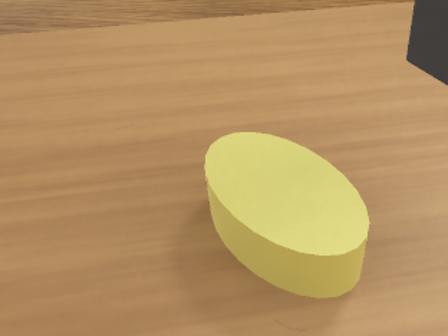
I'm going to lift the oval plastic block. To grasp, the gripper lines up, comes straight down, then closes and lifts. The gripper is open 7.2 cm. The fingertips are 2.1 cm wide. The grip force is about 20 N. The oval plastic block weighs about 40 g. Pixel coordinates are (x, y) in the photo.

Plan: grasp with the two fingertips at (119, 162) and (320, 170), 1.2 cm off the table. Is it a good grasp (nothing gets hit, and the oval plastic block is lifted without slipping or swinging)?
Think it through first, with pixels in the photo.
Way in: a finger hits the oval plastic block at (323, 170).
Answer: No
